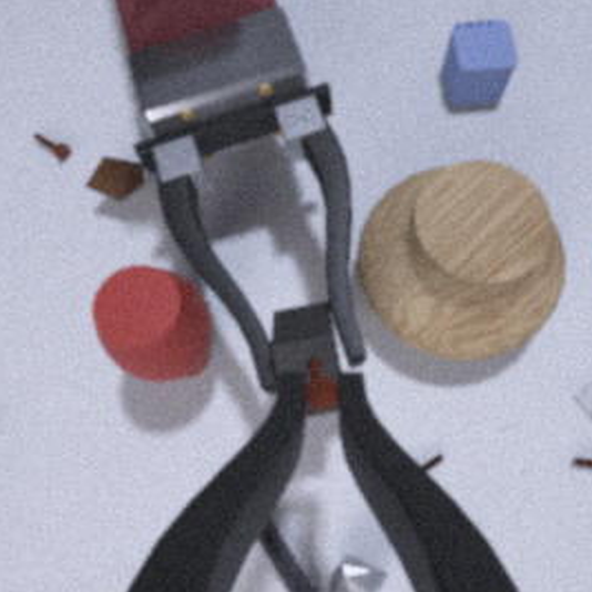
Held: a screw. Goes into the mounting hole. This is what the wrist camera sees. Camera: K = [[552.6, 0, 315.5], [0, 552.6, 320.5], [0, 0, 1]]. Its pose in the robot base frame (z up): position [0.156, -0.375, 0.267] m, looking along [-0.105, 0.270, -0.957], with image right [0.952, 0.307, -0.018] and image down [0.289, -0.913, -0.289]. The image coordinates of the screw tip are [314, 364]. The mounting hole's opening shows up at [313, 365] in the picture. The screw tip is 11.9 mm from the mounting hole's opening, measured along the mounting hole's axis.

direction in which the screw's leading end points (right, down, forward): [-0.12, -0.35, 0.93]
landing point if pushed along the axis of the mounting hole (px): [312, 350]
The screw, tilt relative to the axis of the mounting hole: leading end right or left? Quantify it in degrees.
left, 4.3 degrees
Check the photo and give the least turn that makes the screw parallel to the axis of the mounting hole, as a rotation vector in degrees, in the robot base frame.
[1, -3, -3]
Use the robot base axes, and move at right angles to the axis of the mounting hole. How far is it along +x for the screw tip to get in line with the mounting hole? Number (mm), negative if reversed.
2
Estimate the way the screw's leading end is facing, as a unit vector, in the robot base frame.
[-0.31, 0.54, -0.78]
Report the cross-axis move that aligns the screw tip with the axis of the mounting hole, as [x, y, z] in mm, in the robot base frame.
[1.6, -4.4, -3.6]
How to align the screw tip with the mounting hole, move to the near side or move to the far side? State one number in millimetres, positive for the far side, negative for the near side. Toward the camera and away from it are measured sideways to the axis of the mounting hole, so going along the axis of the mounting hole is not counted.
6
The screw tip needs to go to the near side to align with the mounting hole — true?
no
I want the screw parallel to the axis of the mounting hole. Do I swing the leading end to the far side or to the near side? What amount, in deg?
far side, 0.5 degrees
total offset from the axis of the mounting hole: 6 mm
